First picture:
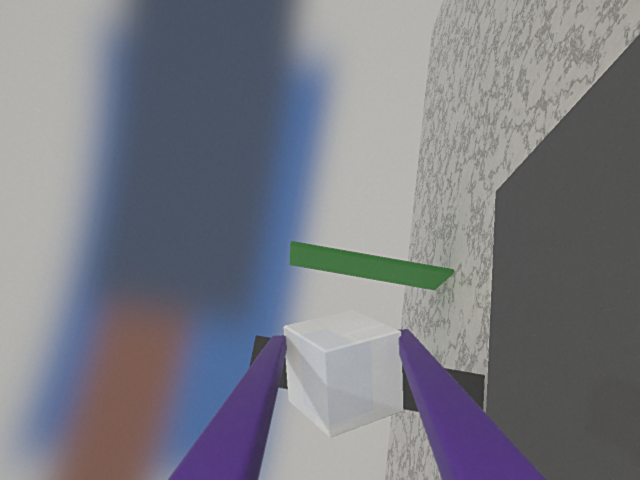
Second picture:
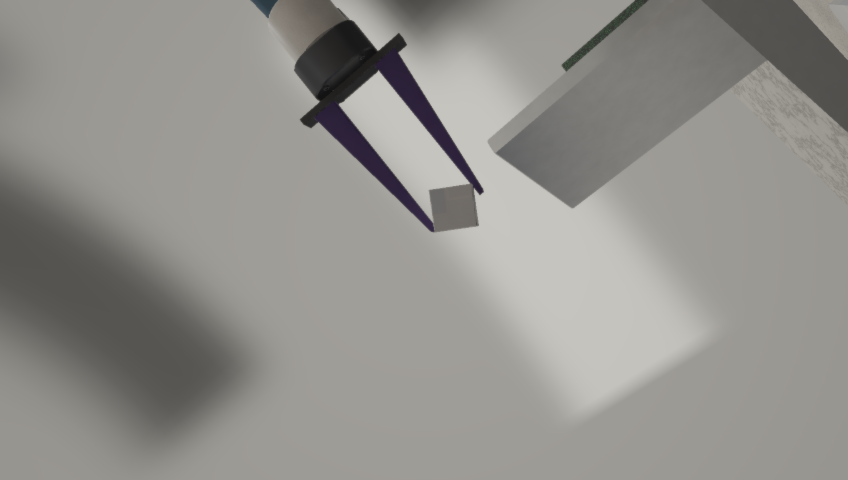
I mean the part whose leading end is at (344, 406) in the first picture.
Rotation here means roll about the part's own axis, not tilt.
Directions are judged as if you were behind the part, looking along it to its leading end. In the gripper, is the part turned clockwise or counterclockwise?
Counterclockwise
